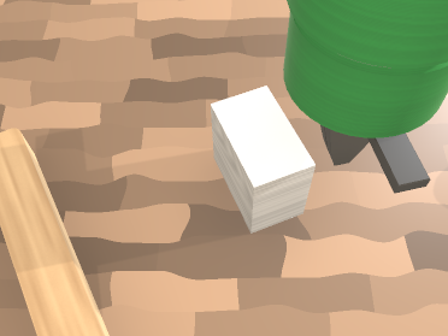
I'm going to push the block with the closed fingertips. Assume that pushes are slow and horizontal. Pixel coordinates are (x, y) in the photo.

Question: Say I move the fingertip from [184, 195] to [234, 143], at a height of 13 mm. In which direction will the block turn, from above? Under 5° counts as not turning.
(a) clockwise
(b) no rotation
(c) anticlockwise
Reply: a
